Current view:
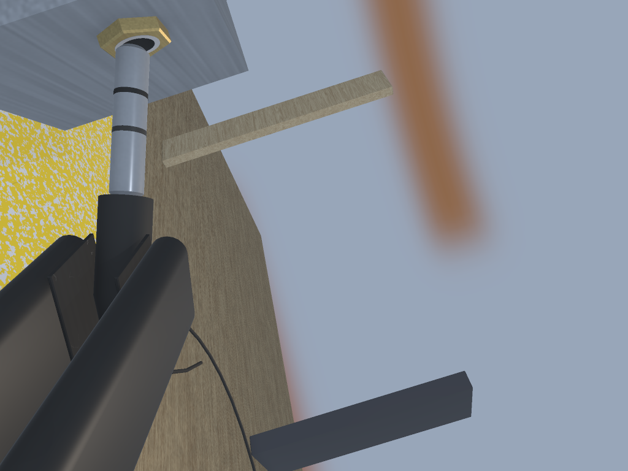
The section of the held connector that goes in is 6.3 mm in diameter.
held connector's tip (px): [133, 49]
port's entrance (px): [137, 46]
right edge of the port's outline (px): [154, 42]
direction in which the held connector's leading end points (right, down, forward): [0.02, -1.00, 0.07]
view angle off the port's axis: 66°
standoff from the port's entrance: 0.2 cm
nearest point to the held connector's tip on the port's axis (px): [140, 55]
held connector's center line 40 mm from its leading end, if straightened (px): [195, 240]
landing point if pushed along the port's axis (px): [130, 39]
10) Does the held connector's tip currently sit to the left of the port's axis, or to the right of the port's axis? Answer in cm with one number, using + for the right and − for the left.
-0.1
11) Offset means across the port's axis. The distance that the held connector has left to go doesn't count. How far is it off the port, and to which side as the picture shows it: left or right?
1 mm to the left
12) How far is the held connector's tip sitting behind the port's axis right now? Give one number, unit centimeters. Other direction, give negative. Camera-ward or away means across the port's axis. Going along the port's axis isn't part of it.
-0.4
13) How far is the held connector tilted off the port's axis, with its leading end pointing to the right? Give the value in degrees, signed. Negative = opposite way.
19
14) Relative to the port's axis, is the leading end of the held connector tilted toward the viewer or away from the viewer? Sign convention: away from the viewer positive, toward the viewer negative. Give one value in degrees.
2
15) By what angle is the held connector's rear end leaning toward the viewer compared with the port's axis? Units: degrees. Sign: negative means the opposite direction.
2
